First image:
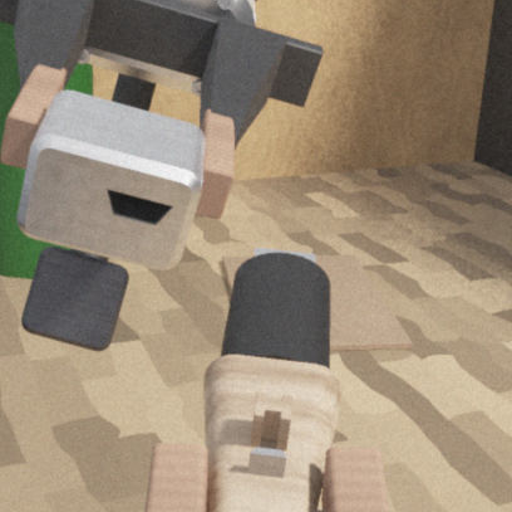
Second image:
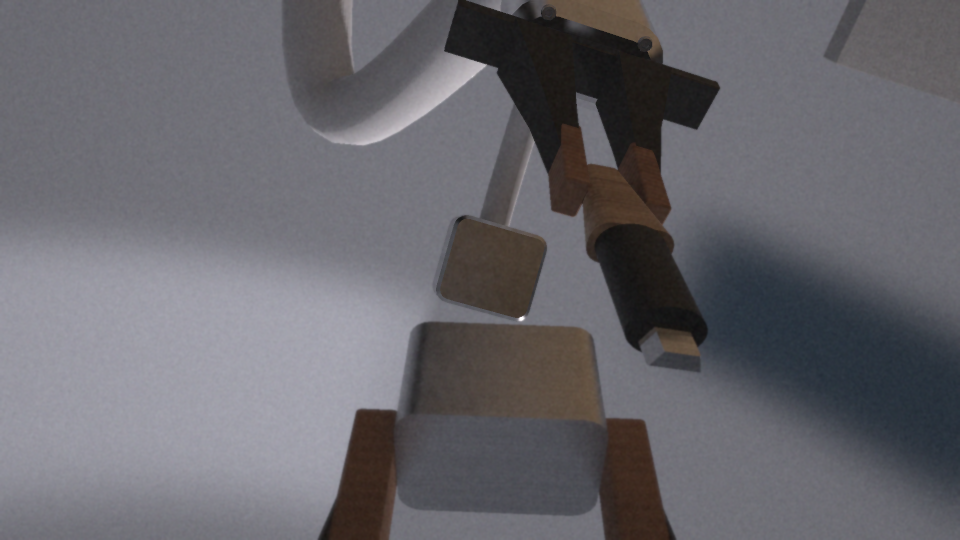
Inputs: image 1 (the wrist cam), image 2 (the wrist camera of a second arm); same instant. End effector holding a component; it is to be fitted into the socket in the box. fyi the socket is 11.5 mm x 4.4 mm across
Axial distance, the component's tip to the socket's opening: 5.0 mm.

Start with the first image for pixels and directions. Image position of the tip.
[284, 259]

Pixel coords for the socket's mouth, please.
[137, 209]

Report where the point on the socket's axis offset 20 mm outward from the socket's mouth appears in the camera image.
[125, 268]

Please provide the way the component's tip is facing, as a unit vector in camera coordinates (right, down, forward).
[0.09, -0.52, 0.85]

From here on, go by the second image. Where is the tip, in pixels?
[678, 361]

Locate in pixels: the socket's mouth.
[528, 373]

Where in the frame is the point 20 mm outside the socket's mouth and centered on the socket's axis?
[525, 303]

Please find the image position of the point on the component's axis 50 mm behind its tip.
[618, 219]

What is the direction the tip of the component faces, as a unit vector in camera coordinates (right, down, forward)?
[0.06, 0.57, -0.82]

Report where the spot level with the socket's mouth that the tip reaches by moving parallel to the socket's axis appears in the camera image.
[684, 380]

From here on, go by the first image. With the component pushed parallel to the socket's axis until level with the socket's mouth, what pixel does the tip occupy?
[283, 245]

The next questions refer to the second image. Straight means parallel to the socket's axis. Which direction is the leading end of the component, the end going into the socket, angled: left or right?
right

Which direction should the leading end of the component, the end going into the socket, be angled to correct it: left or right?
left

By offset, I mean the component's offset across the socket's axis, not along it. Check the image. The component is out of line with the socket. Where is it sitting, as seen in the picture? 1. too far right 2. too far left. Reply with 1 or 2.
1

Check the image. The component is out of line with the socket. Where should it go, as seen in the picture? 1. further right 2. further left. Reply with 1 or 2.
2

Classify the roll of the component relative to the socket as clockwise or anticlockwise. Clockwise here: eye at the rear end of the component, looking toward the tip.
Anticlockwise

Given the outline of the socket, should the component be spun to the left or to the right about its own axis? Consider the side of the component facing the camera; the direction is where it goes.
Left

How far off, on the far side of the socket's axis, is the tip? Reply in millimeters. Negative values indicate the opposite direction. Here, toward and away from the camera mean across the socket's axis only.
6.8

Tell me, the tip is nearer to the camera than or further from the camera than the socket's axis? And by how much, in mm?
Further, 6.8 mm
